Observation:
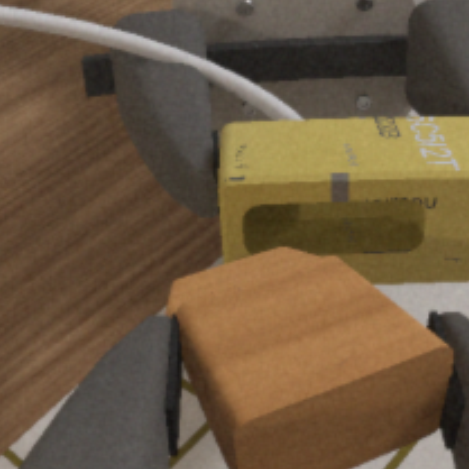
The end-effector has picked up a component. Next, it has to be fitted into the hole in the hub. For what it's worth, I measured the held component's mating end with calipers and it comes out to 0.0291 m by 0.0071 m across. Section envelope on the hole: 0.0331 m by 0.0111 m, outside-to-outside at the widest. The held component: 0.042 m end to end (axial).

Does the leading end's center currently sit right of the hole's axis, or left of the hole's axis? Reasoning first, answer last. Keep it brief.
Leading end at (231,275), hole at (334,228)
Gap along the axis ≈ 8.1 mm
Pushed straight in, it lands at (232,250)
Its miss has a component of 104.3 px left
Scale that way ≈ 5.52 px/mm
Offset = 104.3 / 5.52 = 18.9 mm
Answer: left

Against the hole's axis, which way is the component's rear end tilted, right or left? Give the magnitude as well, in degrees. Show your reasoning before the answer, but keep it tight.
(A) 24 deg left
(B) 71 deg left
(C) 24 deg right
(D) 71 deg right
Leading end at (231,275)
30 mm back along its center line: (310,377)
If it were straight, that would be at (229,392)
The difference has a component of 82.2 px right
At about 6.86 px/mm, that's 82.2 / 6.86 = 12.0 mm
Its rear end leans asin(12.0 / 30) = 24° that way, so its leading end points left
Answer: C

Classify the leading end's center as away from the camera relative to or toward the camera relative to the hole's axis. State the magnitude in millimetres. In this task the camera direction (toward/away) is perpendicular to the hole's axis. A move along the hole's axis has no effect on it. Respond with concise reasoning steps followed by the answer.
Leading end at (231,275), hole at (334,228)
Gap along the axis ≈ 8.1 mm
Pushed straight in, it lands at (232,250)
Its miss has a component of 13.3 px away from the camera
Scale that way ≈ 4.68 px/mm
Offset = 13.3 / 4.68 = 2.8 mm
Answer: away, 2.8 mm

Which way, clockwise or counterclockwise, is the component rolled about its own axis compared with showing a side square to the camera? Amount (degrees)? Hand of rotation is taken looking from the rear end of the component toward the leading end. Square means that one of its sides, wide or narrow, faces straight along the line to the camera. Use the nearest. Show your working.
Across its leading end, its midline runs from (173,293) to (287,257)
Square to the camera, that would run from (182,313) to (280,236)
So it's rolled about 25° clockwise
Answer: clockwise, 25 deg
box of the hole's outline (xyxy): [241, 199, 427, 258]
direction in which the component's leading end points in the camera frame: [-0.39, -0.55, 0.74]
